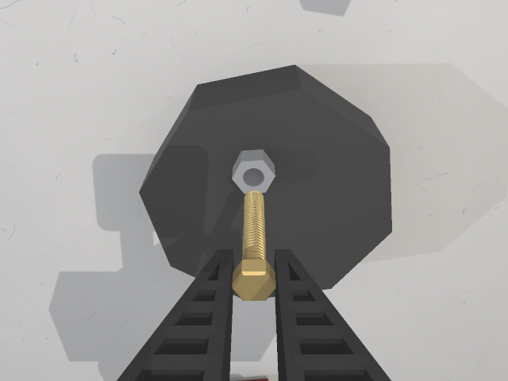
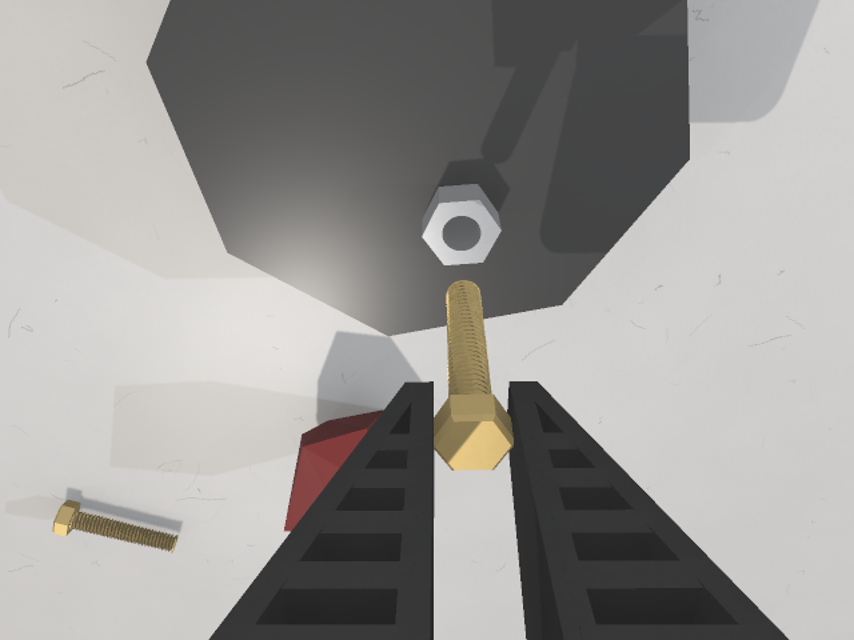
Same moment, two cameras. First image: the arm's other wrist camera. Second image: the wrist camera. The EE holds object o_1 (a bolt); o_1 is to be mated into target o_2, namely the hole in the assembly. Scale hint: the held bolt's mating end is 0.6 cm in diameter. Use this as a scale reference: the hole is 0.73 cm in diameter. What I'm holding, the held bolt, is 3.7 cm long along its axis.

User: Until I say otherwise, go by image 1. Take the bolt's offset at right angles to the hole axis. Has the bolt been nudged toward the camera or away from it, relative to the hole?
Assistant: Toward it
